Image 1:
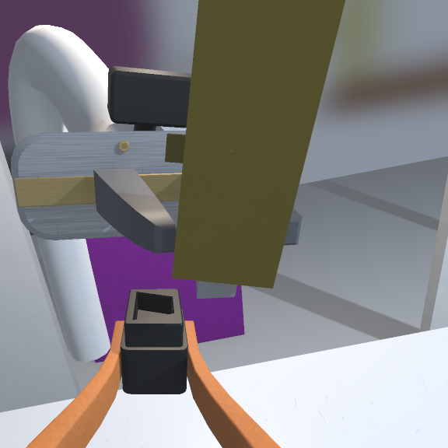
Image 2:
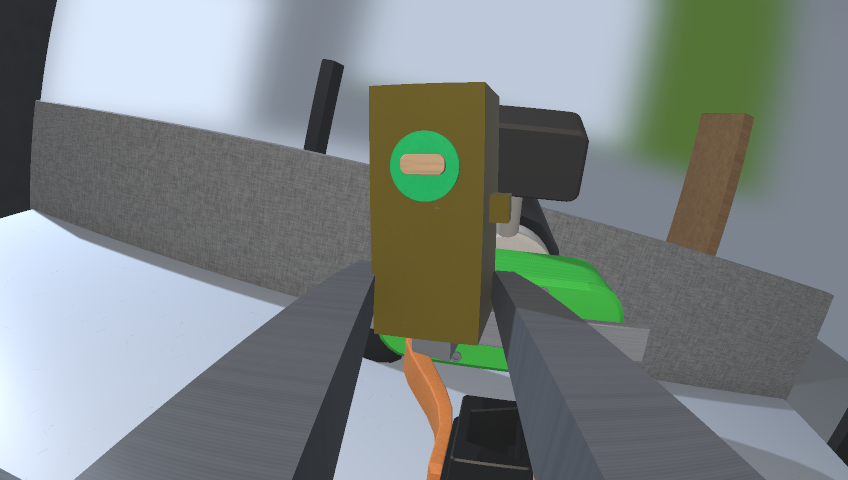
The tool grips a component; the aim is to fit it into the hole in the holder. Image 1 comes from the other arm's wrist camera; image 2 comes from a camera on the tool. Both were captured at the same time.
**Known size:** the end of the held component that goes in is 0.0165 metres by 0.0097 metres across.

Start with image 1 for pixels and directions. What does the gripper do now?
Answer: Tilt the component's rear end 5° left and 2° away from the camera, pivoting on its tip. Twist it 5° counterclockwise, as seen from its rear end. Shift the component 17.3 mm left and 12.1 mm away from the camera. Then slide it straight in.
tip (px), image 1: [214, 287]
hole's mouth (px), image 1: [154, 304]
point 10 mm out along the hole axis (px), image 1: [153, 275]
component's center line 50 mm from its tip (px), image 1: [249, 67]
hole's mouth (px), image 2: [495, 428]
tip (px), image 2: [437, 345]
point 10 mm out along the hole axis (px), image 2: [502, 391]
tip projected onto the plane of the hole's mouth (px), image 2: [433, 386]
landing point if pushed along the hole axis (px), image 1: [211, 325]
